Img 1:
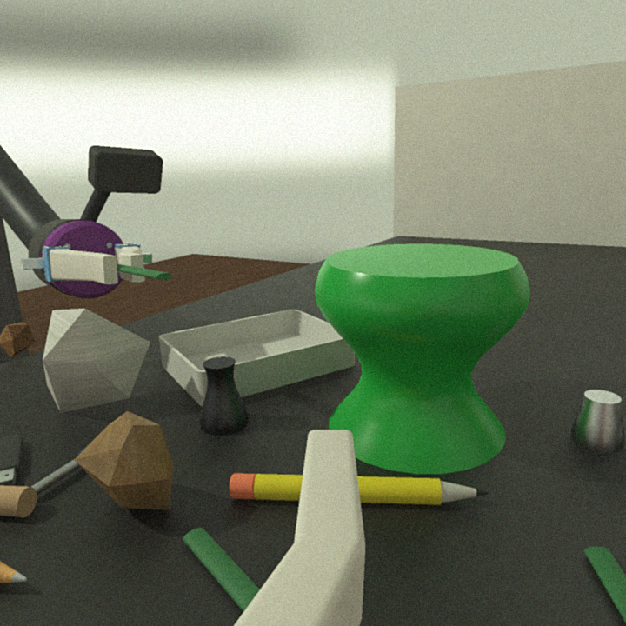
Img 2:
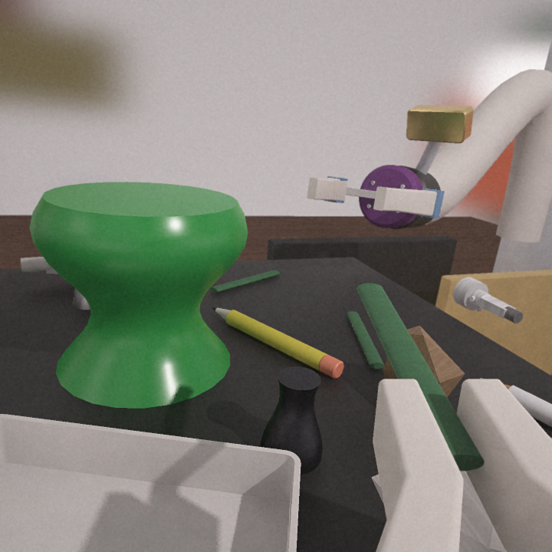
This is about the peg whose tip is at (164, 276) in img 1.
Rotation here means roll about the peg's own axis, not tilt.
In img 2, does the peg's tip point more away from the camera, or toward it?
away
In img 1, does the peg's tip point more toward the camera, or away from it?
toward
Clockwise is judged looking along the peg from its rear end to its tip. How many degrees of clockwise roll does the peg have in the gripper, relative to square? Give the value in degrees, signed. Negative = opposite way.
2
